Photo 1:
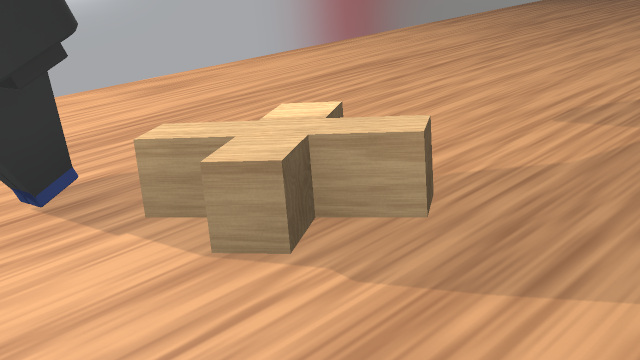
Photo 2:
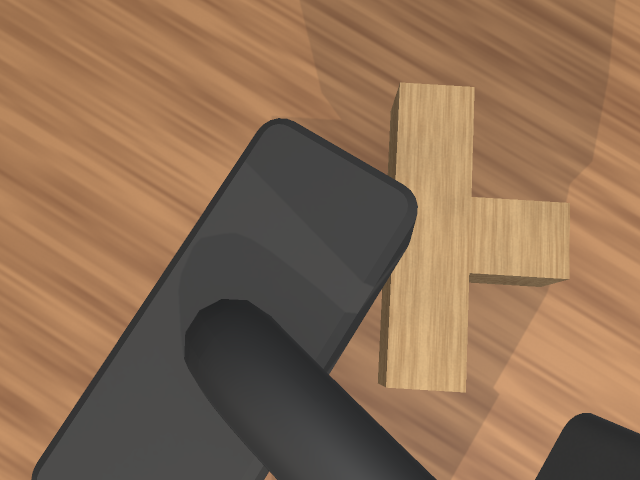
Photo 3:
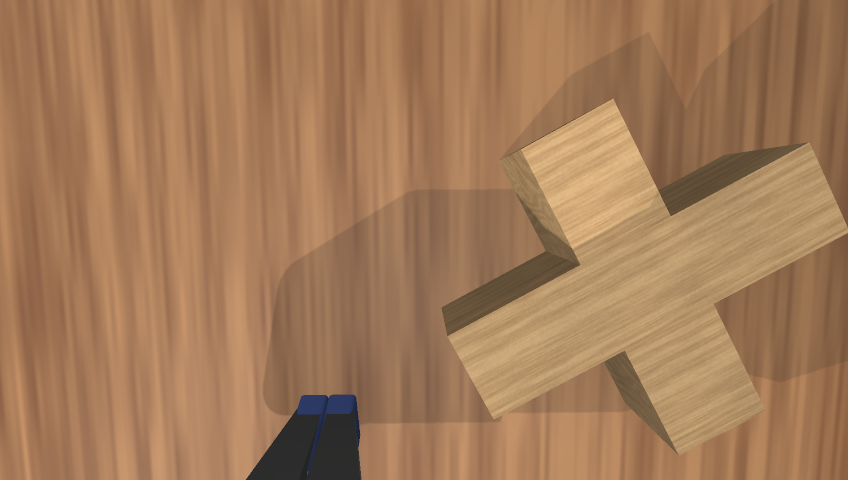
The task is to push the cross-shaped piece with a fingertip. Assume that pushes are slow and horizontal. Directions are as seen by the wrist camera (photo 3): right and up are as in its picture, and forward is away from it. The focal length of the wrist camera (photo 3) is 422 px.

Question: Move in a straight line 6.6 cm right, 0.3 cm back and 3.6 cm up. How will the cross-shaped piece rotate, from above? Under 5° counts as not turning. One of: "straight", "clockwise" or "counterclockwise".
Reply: straight

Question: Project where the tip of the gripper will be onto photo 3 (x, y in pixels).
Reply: (537, 304)

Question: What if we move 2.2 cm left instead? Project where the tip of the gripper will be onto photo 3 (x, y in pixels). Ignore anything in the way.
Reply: (264, 415)

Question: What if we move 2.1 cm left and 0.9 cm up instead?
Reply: (266, 387)
